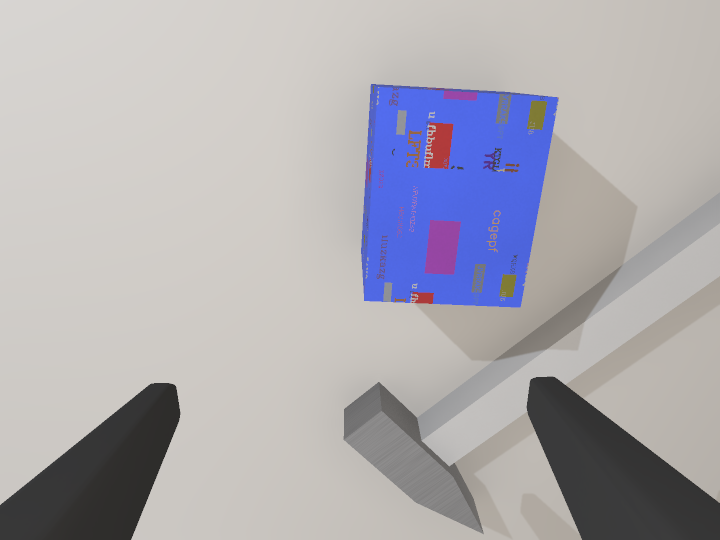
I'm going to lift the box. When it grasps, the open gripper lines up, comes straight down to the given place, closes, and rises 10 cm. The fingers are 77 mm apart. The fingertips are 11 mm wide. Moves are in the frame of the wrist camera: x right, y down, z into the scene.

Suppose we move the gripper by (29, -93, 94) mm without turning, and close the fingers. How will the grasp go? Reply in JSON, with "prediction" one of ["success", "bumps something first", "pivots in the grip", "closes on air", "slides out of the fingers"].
{"prediction": "success"}

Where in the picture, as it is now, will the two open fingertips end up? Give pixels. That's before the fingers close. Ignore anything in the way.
(334, 110) and (524, 109)

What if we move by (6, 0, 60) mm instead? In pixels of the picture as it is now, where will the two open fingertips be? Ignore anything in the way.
(258, 355) and (487, 351)

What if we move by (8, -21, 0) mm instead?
(213, 303) and (562, 298)

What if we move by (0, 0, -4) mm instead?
(171, 405) and (534, 398)

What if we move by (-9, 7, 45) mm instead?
(202, 387) and (452, 382)
